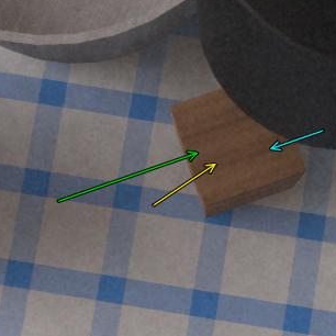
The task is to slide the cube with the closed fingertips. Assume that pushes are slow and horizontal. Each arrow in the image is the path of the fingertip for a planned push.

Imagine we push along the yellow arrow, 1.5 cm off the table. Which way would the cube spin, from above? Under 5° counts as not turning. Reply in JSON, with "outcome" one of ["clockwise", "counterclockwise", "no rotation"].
{"outcome": "no rotation"}
